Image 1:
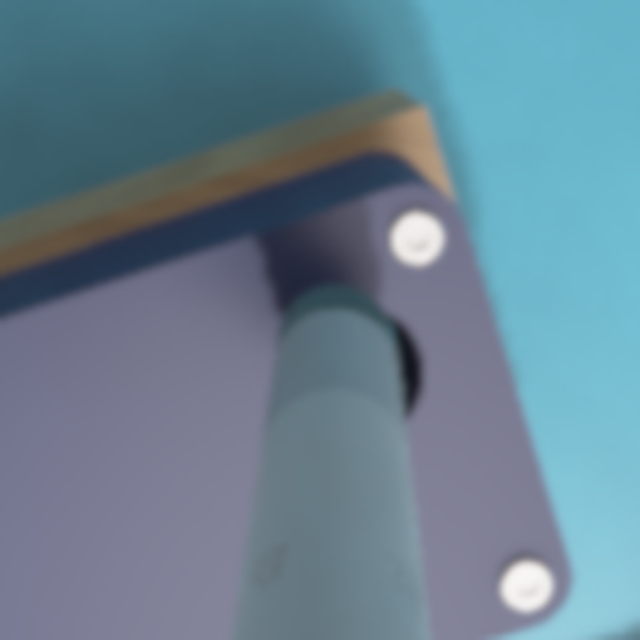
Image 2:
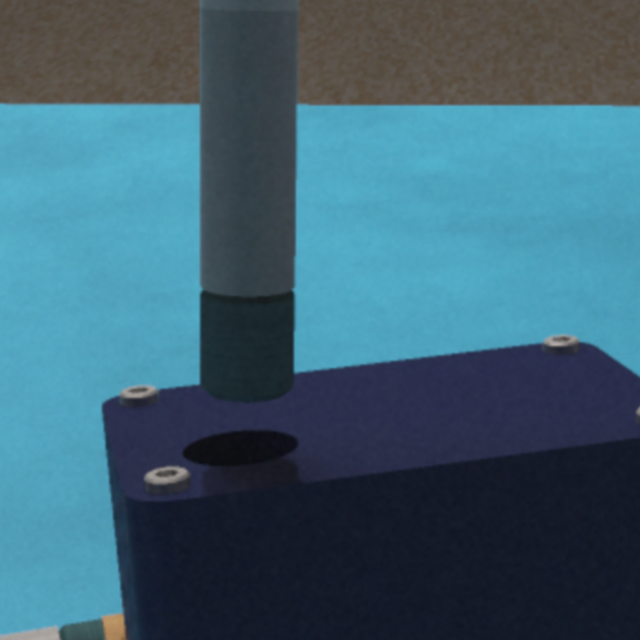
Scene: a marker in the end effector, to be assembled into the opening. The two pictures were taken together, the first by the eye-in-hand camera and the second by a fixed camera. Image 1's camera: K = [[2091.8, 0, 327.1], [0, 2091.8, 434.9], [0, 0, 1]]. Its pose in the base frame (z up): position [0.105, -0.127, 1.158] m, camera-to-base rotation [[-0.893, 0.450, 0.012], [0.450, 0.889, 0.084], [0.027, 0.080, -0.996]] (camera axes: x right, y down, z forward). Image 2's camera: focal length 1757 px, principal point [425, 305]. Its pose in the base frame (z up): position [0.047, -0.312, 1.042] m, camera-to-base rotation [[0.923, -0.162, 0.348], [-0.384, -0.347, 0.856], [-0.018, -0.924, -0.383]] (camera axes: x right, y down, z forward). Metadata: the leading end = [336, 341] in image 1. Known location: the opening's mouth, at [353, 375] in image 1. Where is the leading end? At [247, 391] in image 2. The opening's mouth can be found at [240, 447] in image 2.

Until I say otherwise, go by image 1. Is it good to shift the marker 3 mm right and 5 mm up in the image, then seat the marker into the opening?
Not yet. That move goes the wrong way. Tilt the marker's tail end 5 deg right, pivoting on its leading end. Move the marker 3 mm right and 5 mm down in the image. Then guide it straight in.
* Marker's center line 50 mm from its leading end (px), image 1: [334, 468]
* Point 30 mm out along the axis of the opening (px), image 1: [382, 442]
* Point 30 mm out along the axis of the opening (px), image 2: [221, 222]
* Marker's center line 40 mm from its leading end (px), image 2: [248, 74]
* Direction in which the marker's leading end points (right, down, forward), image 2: [-0.03, 0.97, 0.23]
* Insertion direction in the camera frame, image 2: [0.06, 0.97, 0.23]
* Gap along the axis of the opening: 9 mm
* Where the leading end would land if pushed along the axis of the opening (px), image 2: [252, 460]
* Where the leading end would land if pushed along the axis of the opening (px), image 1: [329, 324]

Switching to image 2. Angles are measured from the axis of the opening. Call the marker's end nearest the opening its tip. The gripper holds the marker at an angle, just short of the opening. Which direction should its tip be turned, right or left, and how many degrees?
Right, 5 degrees
